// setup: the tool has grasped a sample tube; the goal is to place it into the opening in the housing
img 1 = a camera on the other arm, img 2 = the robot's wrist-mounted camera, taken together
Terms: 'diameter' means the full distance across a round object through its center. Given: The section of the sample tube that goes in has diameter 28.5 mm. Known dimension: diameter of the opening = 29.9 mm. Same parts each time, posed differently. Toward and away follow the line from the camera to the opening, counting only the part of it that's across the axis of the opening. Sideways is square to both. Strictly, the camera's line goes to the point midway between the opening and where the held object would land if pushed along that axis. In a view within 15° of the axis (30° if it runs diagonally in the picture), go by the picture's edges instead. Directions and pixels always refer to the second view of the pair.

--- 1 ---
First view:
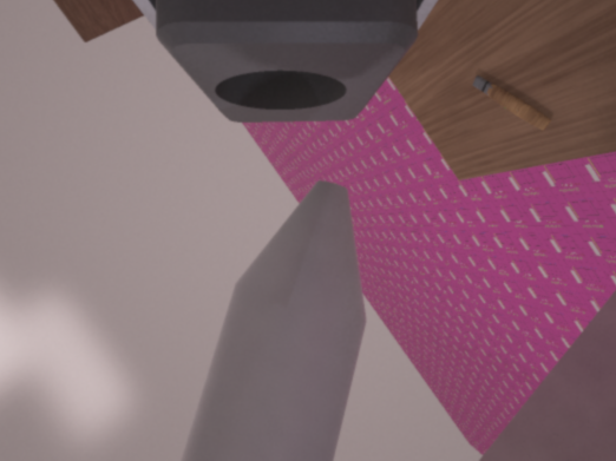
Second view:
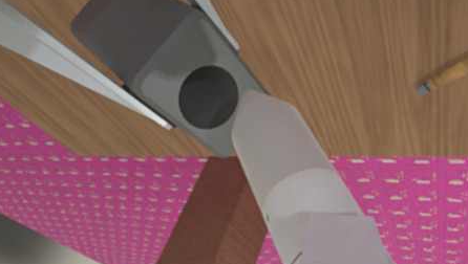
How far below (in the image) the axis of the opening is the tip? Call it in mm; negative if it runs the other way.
-10.9

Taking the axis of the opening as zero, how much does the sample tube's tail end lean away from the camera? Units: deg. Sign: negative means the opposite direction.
-9.2

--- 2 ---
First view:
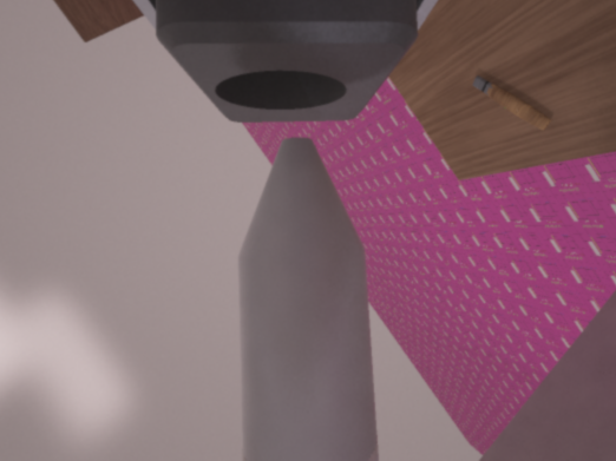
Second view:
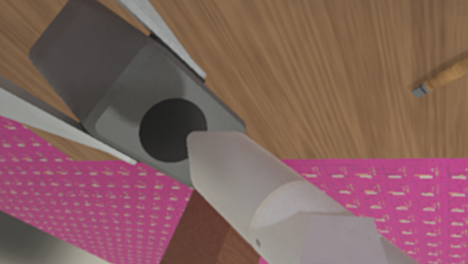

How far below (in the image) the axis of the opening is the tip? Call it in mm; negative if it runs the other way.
-3.3

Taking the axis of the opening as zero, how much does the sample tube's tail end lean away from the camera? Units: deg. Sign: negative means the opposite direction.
-3.1

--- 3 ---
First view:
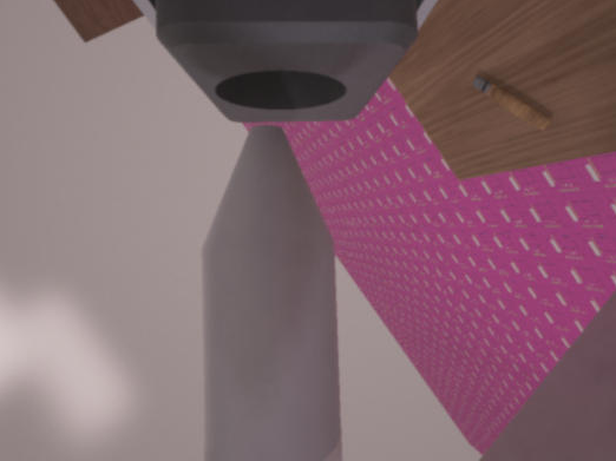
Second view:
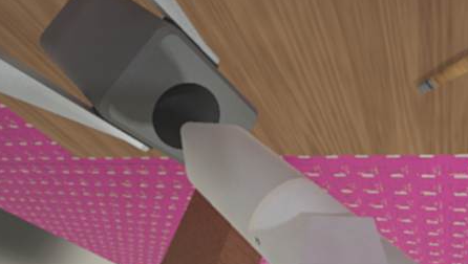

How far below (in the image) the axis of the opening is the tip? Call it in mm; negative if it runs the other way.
3.7

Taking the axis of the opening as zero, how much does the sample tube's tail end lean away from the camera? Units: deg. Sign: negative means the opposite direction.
0.0

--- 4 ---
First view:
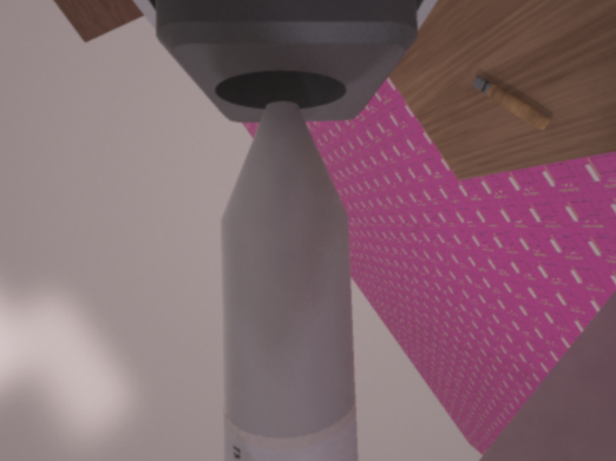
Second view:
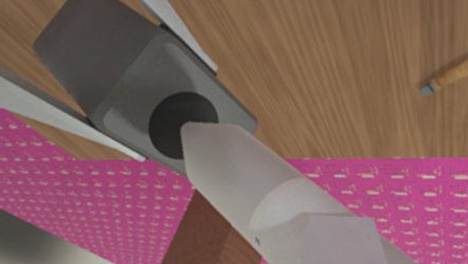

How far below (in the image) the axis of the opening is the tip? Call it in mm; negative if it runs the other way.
0.0

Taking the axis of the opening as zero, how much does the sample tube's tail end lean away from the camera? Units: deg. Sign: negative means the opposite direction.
0.0

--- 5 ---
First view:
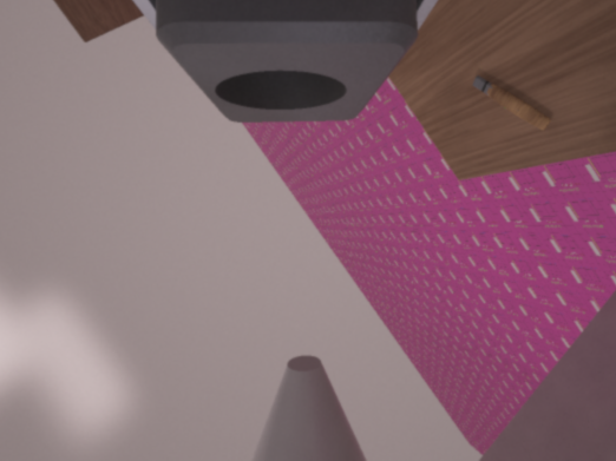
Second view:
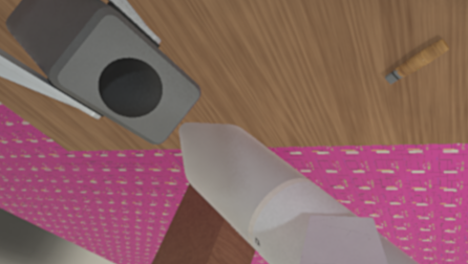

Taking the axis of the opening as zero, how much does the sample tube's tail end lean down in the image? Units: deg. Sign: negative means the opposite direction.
0.1

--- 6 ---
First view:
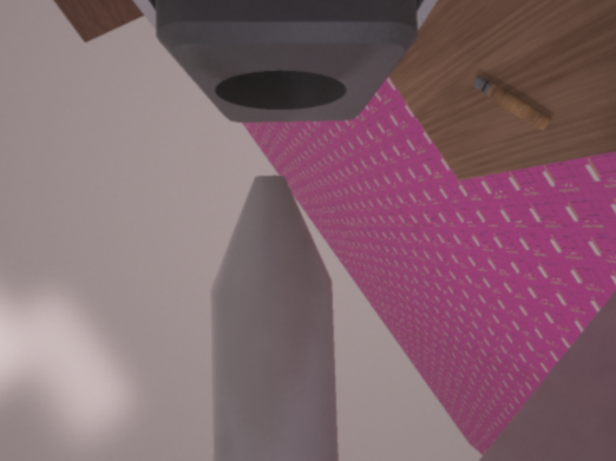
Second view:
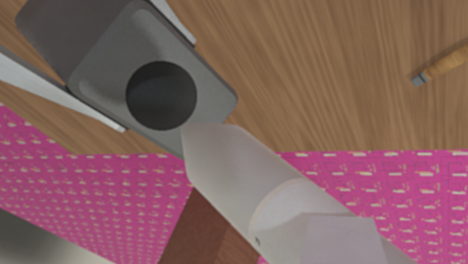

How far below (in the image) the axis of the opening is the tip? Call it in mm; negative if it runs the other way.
3.3

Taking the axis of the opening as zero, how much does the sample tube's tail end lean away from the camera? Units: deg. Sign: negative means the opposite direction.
0.0
